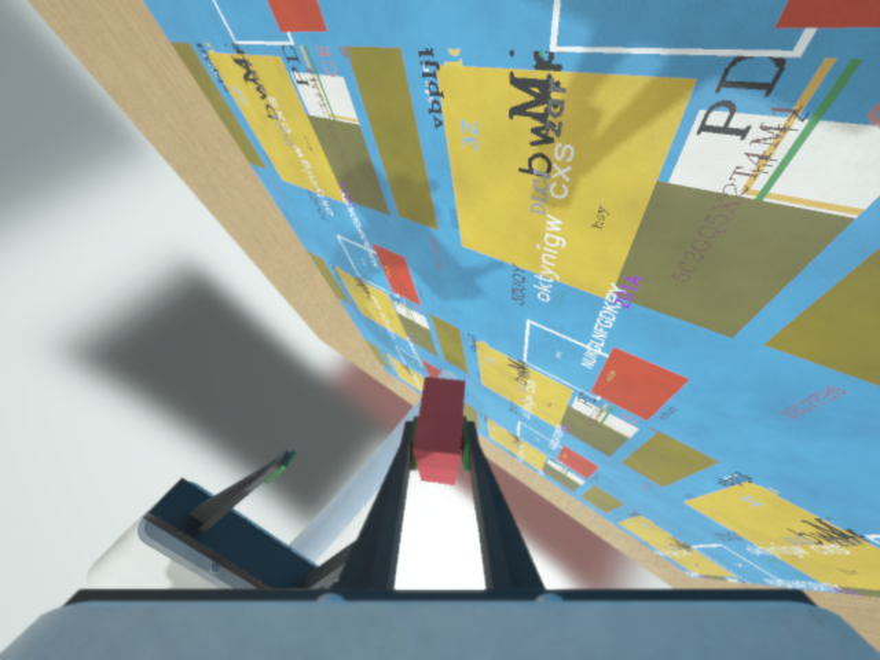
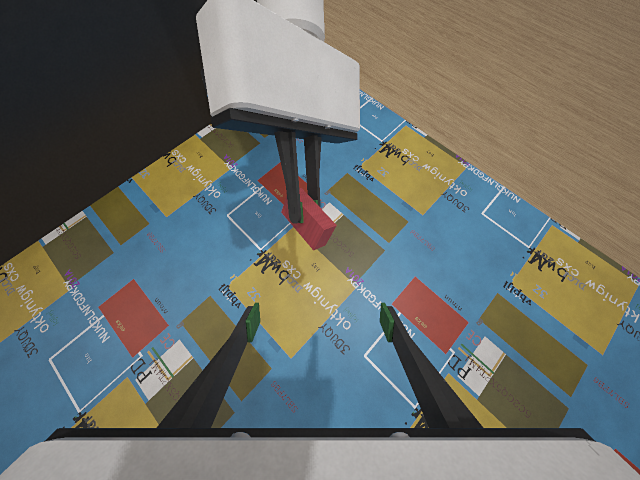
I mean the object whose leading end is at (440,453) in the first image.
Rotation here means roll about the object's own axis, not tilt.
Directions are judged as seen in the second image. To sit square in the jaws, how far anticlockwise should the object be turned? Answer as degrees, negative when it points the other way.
-6
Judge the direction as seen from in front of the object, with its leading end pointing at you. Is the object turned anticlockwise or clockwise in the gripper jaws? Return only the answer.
anticlockwise
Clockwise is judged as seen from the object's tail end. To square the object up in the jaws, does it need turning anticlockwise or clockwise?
anticlockwise
